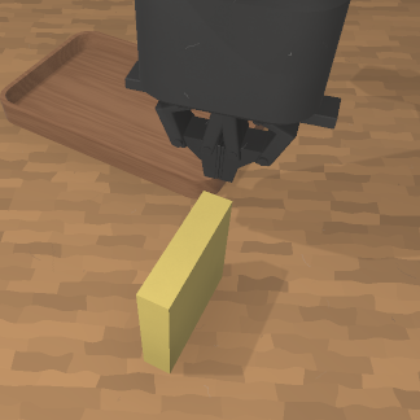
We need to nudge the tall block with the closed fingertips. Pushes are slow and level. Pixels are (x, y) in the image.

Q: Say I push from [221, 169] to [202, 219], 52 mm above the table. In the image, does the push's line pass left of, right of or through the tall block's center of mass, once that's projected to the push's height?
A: Through it

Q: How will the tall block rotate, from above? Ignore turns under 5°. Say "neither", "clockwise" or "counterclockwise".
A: neither
